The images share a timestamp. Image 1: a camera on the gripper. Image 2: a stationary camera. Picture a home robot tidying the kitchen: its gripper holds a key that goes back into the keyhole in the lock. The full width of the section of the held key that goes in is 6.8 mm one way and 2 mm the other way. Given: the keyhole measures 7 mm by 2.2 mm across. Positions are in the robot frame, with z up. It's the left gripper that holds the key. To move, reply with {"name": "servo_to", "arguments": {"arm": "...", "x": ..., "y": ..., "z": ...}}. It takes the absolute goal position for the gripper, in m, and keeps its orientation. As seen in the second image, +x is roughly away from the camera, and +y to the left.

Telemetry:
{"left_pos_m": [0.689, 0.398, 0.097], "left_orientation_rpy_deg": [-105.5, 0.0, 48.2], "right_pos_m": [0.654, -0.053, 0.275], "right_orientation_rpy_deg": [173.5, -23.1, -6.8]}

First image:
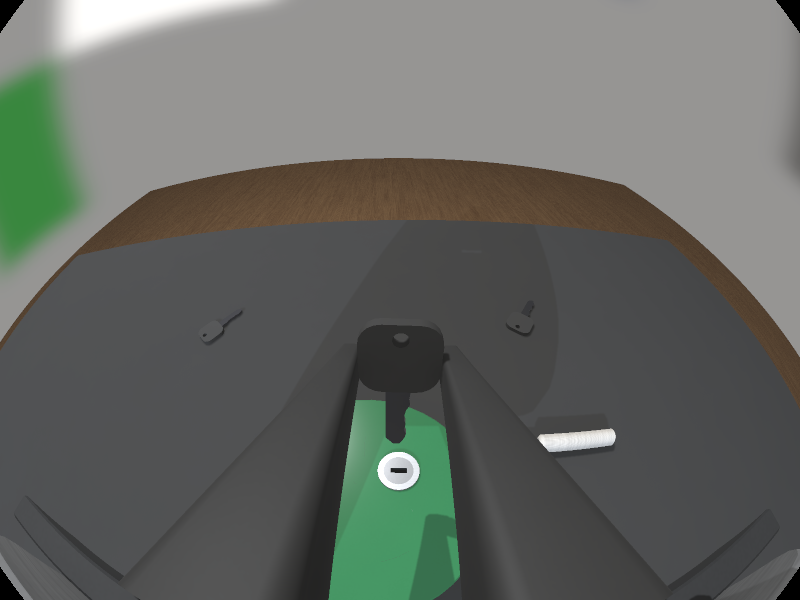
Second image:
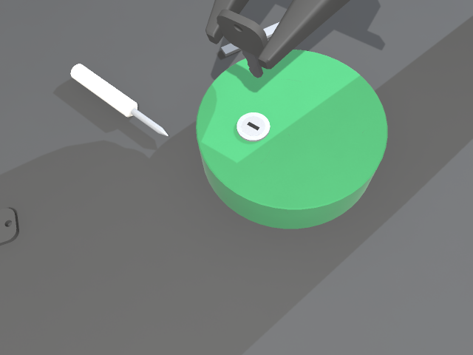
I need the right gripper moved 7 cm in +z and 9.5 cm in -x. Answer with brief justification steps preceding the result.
Now at [0.654, -0.053, 0.275]
Move by [-0.095, 0.000, 0.070]
x: 0.654 - 0.095 = 0.559
y: -0.053 + 0.000 = -0.053
z: 0.275 + 0.070 = 0.345
Final answer: {"name": "servo_to", "arguments": {"arm": "right", "x": 0.559, "y": -0.053, "z": 0.345}}
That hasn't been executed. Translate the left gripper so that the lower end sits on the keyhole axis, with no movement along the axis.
{"name": "servo_to", "arguments": {"arm": "left", "x": 0.688, "y": 0.400, "z": 0.097}}
